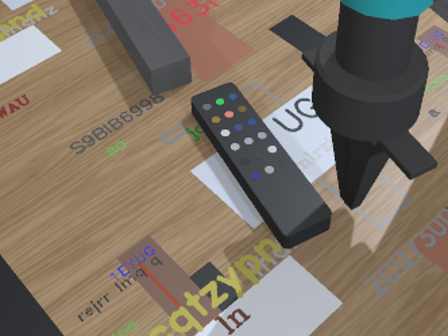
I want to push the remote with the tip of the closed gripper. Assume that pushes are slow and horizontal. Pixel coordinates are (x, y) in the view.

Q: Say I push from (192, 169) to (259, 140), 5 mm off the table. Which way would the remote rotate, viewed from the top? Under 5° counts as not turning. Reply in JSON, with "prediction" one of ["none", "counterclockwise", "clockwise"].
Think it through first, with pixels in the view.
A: In the view, it goes mostly right.
The center of mass is at (256, 158).
The push's line passes above the center of mass.
Pushing right, above the center of mass, turns it clockwise.
Answer: {"prediction": "clockwise"}
